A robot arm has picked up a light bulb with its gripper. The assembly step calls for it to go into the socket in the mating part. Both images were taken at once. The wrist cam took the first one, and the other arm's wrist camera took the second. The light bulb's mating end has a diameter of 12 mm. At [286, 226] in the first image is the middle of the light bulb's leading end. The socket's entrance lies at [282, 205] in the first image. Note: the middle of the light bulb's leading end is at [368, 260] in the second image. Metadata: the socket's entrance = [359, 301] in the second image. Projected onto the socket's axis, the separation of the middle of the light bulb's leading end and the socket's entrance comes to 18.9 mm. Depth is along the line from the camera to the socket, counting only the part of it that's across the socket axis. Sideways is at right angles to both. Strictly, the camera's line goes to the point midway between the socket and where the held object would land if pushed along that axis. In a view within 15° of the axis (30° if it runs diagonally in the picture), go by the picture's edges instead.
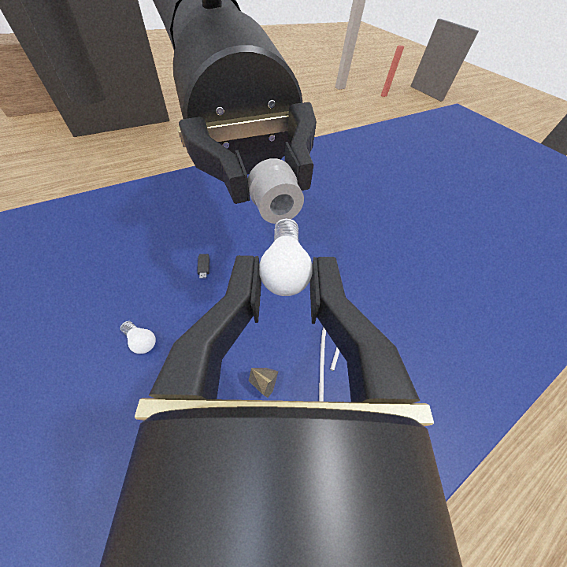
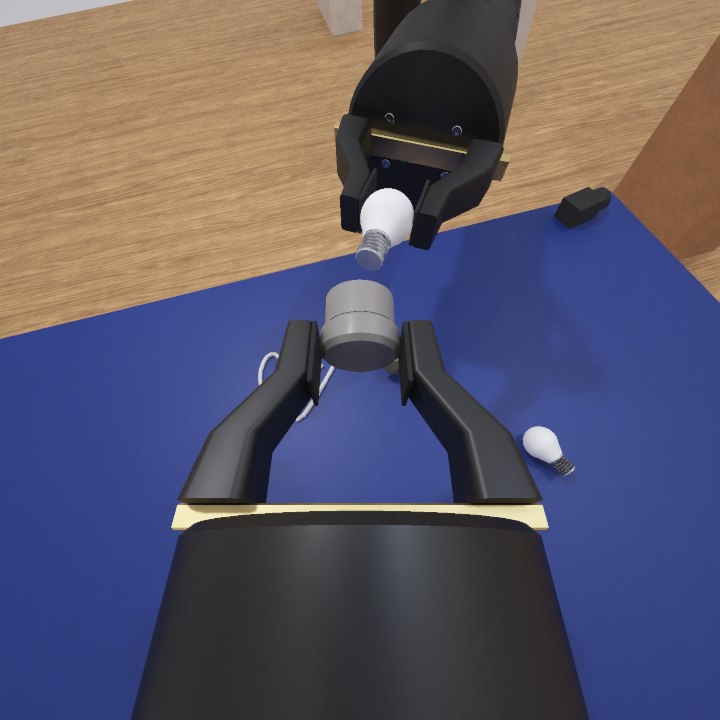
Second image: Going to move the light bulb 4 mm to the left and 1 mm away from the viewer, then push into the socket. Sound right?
No. Tilt the light bulb's tail end 19 deg to the left and 3 deg toward the viewer, pivoting on its leading end. Then make that move, and slide it straight in.
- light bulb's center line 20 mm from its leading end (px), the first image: [285, 258]
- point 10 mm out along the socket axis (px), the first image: [287, 216]
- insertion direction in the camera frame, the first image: [-0.31, -0.78, 0.55]
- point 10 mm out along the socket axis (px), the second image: [359, 280]
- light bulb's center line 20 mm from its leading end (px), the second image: [382, 228]
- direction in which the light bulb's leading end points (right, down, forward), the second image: [-0.32, 0.84, -0.44]
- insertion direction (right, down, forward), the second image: [0.01, 0.90, -0.43]
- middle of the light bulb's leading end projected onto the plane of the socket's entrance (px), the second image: [369, 299]
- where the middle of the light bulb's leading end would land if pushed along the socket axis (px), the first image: [275, 204]
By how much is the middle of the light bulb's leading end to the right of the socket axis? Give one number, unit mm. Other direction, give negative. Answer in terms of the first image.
-3
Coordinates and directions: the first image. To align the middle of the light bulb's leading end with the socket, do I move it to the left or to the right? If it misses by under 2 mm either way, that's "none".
right
